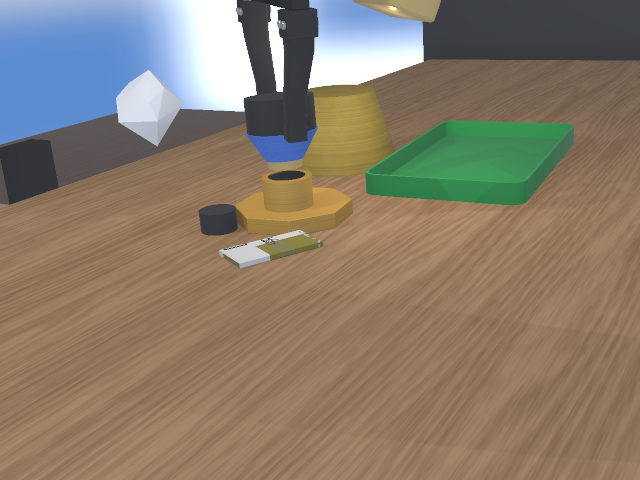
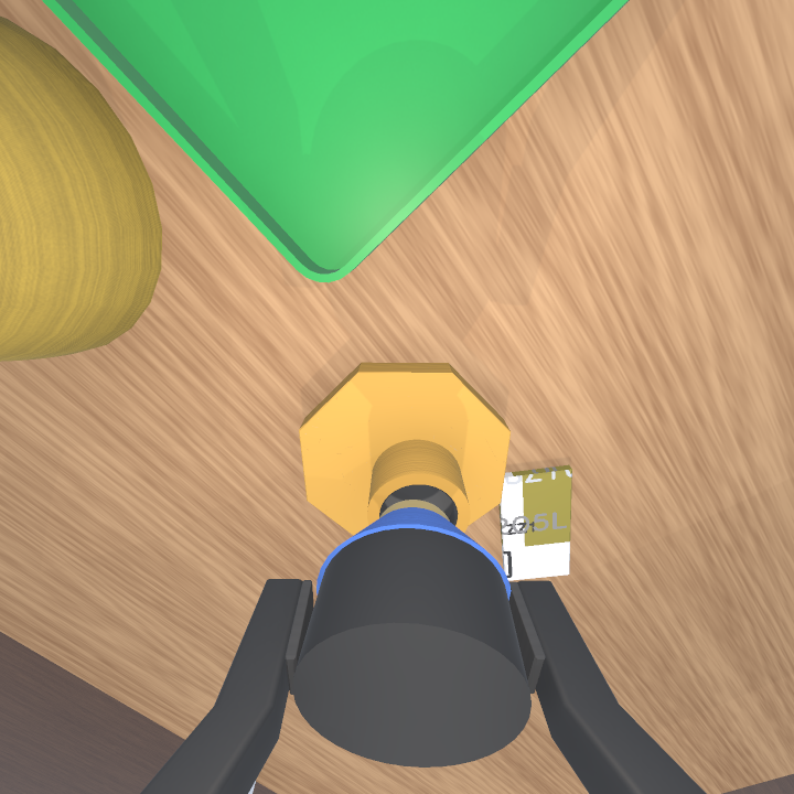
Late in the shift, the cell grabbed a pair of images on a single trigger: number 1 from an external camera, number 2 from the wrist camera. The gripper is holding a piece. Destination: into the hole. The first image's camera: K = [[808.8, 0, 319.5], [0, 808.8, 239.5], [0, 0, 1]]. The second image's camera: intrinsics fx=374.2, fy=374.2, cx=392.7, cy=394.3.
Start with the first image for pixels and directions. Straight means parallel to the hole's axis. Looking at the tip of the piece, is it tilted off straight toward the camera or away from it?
Toward
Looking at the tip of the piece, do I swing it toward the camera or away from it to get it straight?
Away
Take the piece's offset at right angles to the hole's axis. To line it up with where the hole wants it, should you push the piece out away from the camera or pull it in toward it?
Pull in
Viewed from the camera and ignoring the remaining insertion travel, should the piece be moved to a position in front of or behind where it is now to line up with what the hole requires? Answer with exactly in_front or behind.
in_front
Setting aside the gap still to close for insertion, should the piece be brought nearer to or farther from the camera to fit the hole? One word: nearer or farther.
nearer
